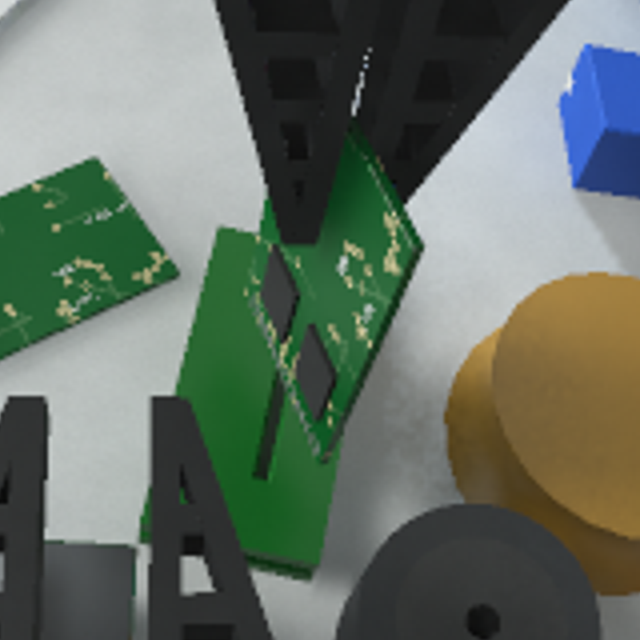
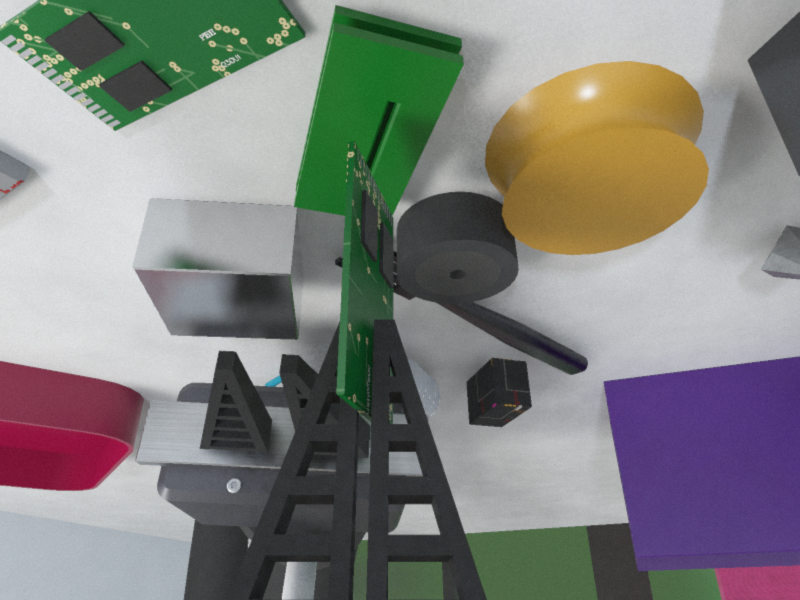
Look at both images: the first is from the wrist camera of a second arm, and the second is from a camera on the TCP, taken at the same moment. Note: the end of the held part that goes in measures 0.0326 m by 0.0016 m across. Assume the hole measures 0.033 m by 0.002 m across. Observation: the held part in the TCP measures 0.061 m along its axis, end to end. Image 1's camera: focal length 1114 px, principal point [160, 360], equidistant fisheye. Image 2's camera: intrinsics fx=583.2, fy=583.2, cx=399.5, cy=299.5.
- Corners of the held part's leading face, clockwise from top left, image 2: [348, 141], [354, 140], [393, 217], [388, 218]
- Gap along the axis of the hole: 8.9 mm
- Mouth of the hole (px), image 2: [375, 151]
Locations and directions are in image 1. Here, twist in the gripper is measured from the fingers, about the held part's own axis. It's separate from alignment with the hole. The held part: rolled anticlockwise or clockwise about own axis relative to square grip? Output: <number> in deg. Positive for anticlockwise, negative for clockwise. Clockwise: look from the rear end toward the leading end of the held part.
16
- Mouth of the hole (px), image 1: [280, 391]
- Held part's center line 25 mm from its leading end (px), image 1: [310, 296]
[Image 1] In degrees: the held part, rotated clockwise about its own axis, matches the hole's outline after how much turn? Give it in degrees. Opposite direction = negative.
32
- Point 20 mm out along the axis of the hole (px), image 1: [298, 328]
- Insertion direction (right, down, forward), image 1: [-0.05, 0.51, 0.86]
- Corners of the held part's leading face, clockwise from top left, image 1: [245, 295], [254, 292], [327, 463], [318, 466]
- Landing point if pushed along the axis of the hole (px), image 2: [373, 157]
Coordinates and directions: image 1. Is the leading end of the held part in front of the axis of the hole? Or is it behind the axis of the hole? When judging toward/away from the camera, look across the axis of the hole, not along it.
In front
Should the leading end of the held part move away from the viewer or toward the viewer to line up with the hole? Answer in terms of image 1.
Away
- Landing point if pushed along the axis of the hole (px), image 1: [277, 402]
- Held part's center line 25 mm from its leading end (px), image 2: [371, 267]
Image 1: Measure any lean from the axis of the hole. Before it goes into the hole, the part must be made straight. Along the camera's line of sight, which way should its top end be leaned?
Away from the camera
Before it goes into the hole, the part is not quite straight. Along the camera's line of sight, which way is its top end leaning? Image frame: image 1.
Toward the camera
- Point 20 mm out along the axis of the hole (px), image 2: [374, 212]
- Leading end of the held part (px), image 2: [373, 183]
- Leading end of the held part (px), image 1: [285, 376]
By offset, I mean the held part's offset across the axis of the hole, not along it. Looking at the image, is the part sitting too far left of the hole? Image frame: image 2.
Yes
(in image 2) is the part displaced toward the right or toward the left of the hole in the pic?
toward the left
